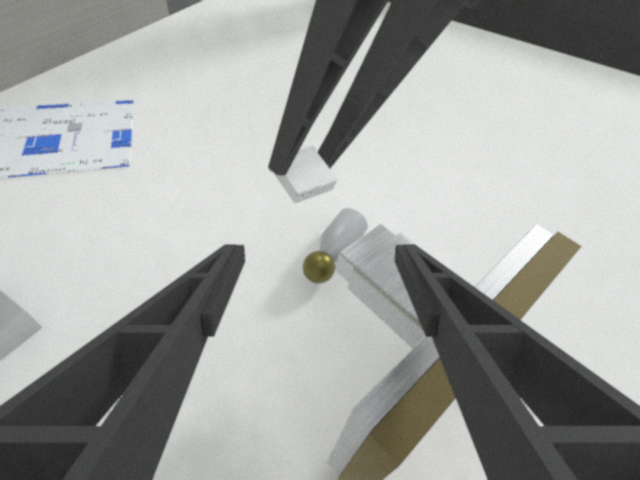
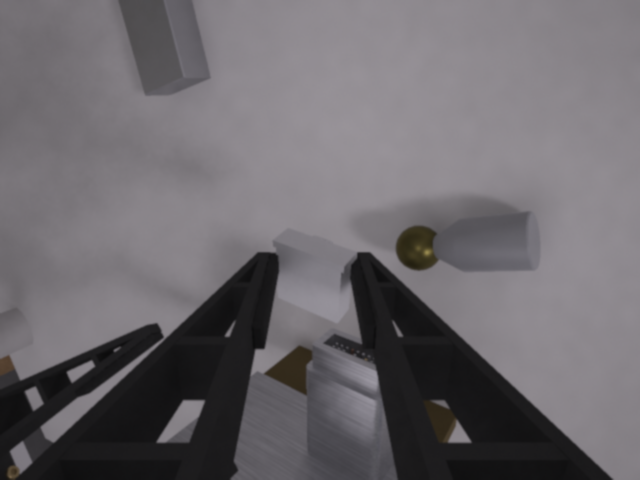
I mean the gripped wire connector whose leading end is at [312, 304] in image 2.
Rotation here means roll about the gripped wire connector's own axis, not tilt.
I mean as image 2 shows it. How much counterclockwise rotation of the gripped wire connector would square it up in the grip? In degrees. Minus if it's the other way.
31

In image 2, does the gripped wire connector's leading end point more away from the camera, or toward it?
Away
